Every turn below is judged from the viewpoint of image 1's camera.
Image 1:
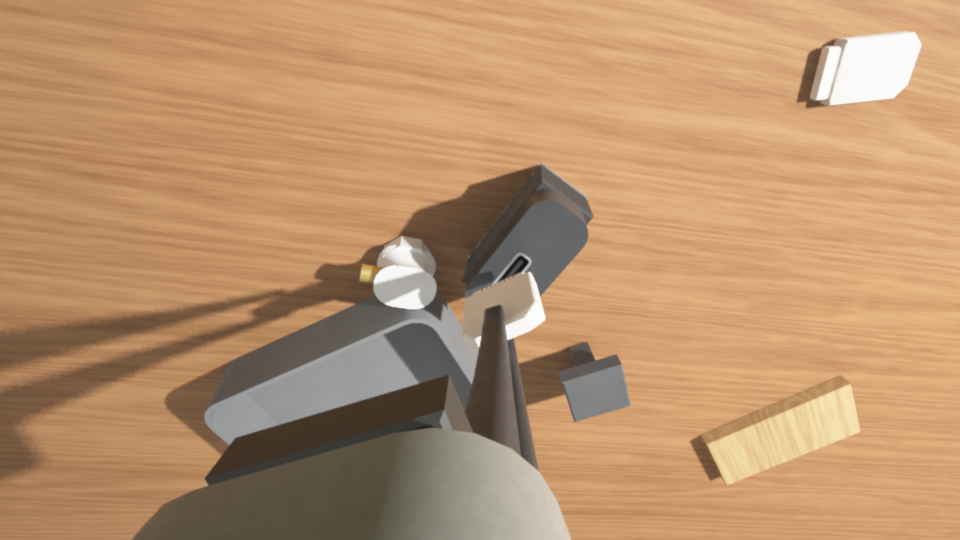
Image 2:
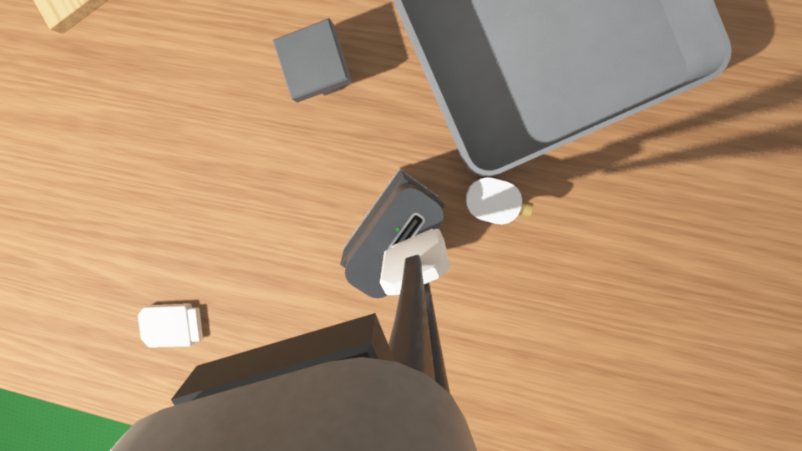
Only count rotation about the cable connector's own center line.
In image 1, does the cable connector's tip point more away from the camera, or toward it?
Away
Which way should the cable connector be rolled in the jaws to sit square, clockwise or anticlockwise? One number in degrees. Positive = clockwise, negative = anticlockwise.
6
